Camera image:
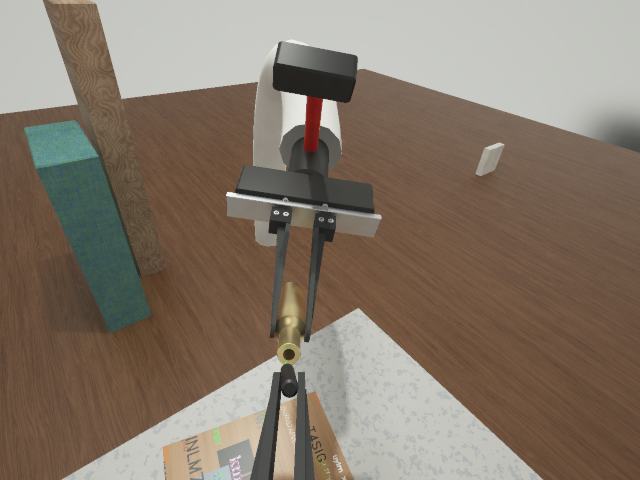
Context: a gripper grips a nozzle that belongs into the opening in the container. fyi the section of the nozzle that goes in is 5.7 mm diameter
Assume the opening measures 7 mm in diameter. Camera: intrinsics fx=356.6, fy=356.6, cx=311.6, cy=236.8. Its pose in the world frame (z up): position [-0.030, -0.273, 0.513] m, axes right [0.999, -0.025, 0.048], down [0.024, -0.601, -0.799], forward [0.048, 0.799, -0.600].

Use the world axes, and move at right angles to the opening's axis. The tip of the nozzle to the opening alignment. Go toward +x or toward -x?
+x
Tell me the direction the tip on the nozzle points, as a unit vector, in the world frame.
[-0.04, 0.68, -0.74]
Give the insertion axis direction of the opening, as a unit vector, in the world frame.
[0.00, 0.87, -0.50]
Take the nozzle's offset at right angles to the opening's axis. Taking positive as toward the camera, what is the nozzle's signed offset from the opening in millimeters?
-1.0 mm
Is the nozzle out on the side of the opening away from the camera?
Yes
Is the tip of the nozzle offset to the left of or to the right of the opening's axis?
Left
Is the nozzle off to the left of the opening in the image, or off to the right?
It's off to the left.
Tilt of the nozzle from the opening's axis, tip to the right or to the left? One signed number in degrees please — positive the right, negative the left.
-2
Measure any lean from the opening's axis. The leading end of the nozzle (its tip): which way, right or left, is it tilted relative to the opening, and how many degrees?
Left, 2°
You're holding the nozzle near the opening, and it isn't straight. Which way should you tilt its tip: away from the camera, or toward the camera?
toward
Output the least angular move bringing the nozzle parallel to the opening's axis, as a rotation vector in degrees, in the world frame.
[18, -1, -2]
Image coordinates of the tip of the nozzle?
(286, 362)
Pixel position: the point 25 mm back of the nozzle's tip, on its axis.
(287, 370)
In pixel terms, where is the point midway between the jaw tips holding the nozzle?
(289, 378)
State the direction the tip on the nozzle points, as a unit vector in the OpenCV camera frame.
[-0.09, 0.18, 0.98]
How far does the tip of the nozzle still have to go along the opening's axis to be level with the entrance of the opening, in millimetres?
7.6 mm
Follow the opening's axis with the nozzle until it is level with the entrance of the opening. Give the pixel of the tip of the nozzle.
(286, 356)
